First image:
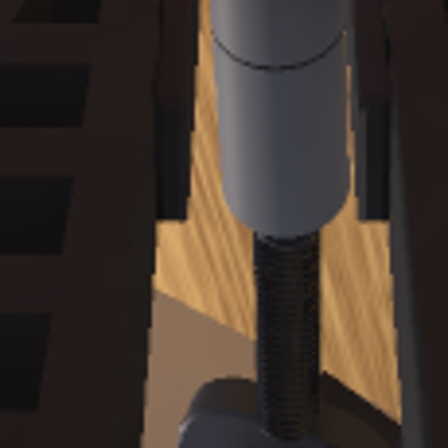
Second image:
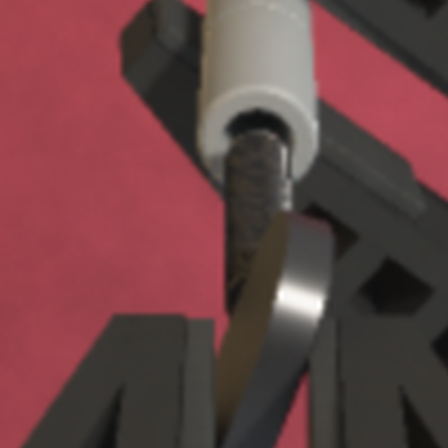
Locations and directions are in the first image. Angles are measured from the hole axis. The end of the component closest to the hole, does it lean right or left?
It leans right.
